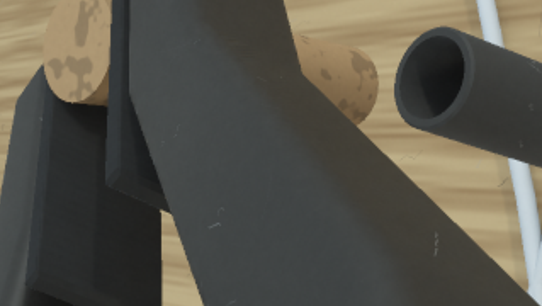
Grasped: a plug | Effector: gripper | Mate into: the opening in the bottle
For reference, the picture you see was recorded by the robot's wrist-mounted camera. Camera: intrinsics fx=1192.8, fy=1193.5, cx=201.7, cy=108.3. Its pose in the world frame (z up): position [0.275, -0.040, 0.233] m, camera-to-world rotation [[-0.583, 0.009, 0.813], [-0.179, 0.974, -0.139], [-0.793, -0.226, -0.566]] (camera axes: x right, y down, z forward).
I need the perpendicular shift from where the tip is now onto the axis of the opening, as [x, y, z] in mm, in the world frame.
[-0.2, -5.3, 0.0]
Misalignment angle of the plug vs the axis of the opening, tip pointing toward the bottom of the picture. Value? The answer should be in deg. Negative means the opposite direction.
-6
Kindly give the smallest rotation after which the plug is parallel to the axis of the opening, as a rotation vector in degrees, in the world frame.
[8, 7, 0]
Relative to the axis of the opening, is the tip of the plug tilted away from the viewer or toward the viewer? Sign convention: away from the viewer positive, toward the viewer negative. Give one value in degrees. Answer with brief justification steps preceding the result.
Tip at x=345, y=88
30 mm back along its center line: x=180, y=61
If it were straight, that would be at x=165, y=29
The difference has a component of 21.1 px toward the viewer
At about 4.5 px/mm, that's 21.1 / 4.5 = 4.7 mm
Its tail end leans asin(4.7 / 30) = 9° that way, so its tip points away from the viewer
Answer: 9
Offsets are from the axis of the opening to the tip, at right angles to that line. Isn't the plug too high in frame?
No
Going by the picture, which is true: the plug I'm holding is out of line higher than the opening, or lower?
lower
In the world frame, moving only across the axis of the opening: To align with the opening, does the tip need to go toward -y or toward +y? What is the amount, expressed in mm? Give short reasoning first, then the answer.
Move toward the bottom of the picture ≈ -5.2 mm, along [0.25, 0.97, 0.00]
Move away from the viewer ≈ 1.1 mm, along [0.97, -0.25, 0.00]
y: -5.2 × 0.97 + 1.1 × -0.25 = -5.3 mm
Answer: -y, 5.3 mm
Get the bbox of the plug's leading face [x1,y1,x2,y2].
[315, 47, 378, 128]
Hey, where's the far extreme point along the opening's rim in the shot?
x=402, y=68
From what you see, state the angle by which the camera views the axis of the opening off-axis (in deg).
46°
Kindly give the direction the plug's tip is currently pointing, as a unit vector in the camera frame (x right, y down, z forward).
[0.73, 0.09, 0.68]
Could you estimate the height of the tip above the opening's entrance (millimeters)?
15.4 mm
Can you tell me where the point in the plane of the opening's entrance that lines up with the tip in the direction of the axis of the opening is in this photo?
x=424, y=113
